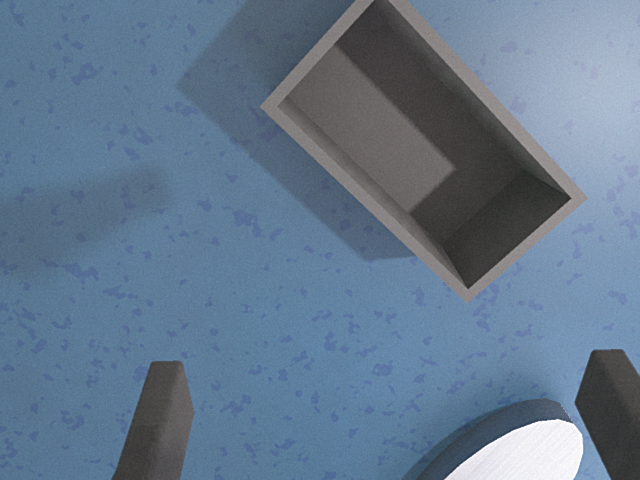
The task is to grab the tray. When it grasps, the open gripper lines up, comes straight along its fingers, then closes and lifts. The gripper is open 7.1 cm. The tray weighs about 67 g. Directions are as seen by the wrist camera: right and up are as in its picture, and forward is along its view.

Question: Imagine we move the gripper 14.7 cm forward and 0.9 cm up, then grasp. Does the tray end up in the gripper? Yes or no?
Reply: No

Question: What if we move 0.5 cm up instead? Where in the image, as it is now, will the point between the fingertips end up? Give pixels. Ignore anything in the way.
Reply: (384, 351)

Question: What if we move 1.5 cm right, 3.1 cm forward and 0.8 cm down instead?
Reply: (435, 383)
